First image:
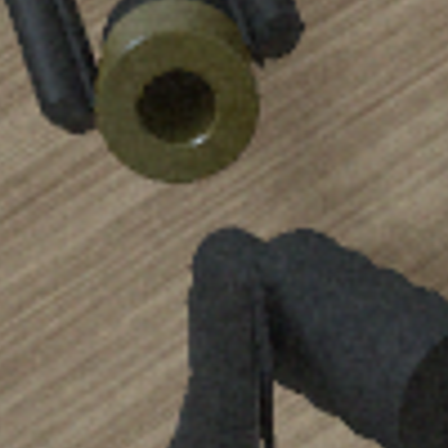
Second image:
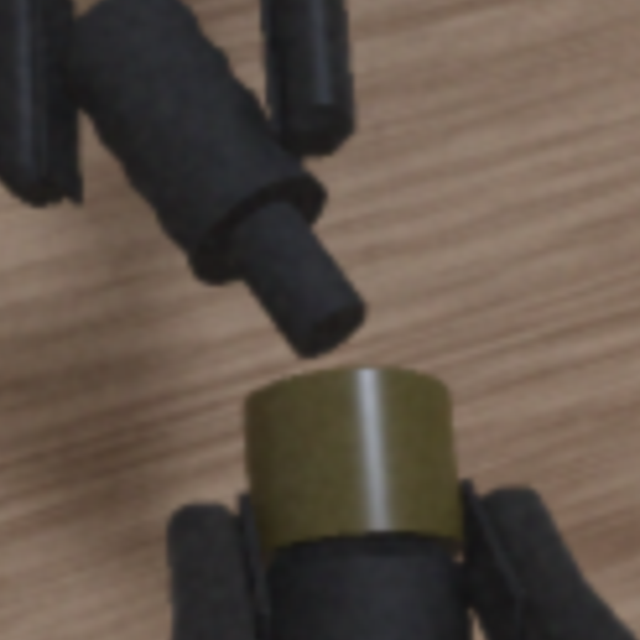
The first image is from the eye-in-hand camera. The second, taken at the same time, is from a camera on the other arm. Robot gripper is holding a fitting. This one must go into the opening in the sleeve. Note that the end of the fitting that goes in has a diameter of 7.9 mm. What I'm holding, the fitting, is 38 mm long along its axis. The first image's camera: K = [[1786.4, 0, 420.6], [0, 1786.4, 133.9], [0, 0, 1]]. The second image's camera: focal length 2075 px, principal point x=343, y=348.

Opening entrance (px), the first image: x=178, y=108
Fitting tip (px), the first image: x=223, y=261
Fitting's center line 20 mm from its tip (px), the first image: x=337, y=328
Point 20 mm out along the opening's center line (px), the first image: x=180, y=172
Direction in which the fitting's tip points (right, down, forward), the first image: [-0.62, -0.26, 0.75]
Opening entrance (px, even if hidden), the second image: x=345, y=396
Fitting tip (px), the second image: x=332, y=331
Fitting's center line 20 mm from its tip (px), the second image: x=215, y=171
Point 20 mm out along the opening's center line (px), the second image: x=327, y=170
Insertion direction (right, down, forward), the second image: [0.08, 0.95, -0.31]
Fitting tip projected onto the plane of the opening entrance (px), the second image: x=341, y=441
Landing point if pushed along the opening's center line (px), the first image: x=219, y=225
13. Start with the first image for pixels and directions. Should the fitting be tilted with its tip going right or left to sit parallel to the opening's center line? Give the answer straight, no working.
Right
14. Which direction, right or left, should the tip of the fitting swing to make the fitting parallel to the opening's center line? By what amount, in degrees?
30 degrees right
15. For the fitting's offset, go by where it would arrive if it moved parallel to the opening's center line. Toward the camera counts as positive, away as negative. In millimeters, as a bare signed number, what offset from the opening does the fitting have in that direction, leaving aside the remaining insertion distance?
-13
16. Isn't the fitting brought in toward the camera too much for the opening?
No
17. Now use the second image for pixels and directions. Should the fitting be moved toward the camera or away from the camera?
toward the camera
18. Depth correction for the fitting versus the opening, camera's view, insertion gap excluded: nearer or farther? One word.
nearer
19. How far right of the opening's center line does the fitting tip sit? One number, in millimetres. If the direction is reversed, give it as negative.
-1
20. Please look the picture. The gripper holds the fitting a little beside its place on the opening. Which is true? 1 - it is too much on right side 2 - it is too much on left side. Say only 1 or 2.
2
